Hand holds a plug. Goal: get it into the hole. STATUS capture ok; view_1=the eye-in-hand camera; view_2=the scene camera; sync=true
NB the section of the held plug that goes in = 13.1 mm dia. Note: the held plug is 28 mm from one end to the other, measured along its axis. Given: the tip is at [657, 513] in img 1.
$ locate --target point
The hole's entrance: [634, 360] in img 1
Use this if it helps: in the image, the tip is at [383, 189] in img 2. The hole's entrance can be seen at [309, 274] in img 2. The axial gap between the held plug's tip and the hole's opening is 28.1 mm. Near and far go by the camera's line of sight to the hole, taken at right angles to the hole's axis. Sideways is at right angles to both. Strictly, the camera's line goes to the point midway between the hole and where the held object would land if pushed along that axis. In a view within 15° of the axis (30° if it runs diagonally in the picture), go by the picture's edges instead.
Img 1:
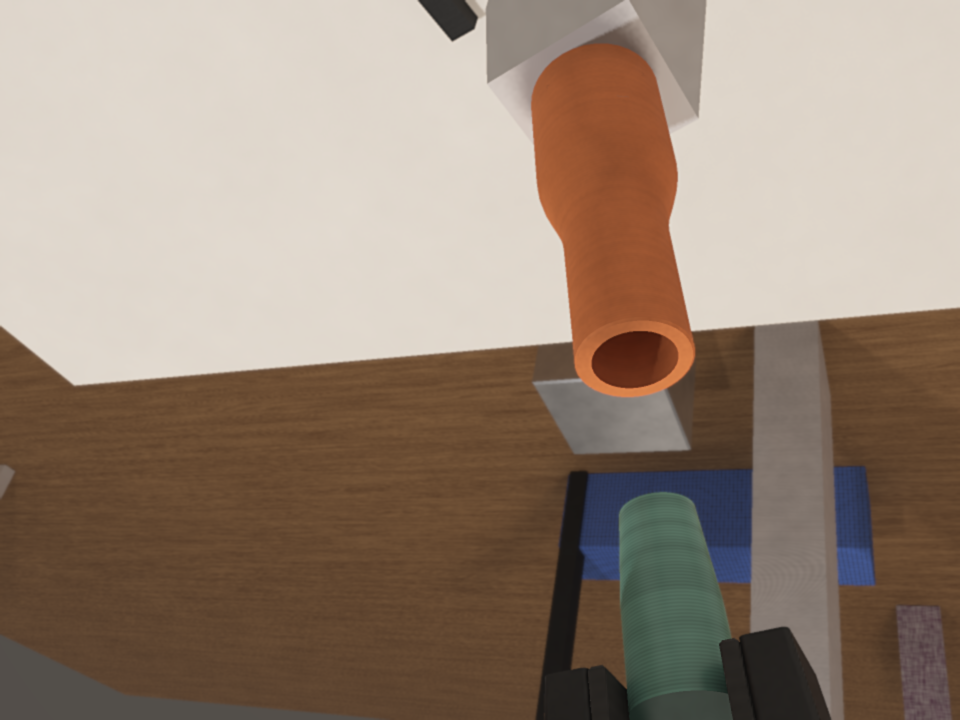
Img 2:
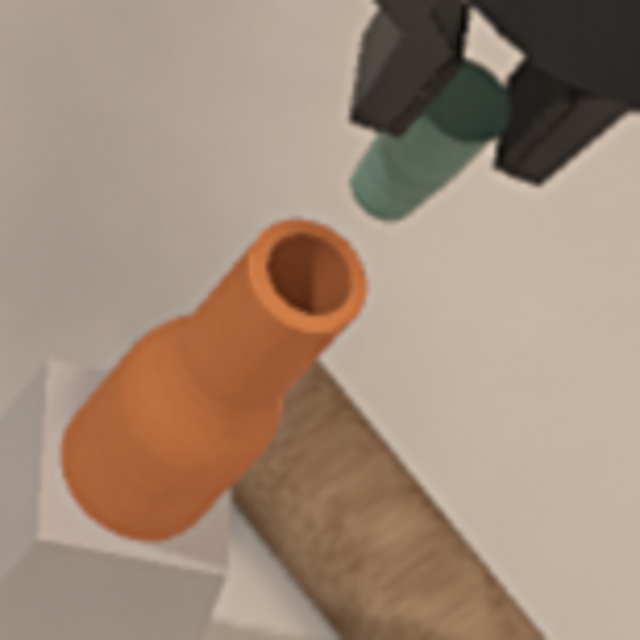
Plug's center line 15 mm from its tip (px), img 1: [672, 614]
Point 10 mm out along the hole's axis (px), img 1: [642, 409]
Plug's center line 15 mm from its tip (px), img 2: [426, 141]
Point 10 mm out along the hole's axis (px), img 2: [335, 244]
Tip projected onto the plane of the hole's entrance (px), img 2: [308, 274]
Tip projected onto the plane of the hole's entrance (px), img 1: [633, 361]
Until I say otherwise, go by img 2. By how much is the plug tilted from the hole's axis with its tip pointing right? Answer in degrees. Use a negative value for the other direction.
0
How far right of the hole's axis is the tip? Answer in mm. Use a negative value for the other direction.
-0.1
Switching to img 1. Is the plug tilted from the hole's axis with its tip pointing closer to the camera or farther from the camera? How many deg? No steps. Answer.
0°
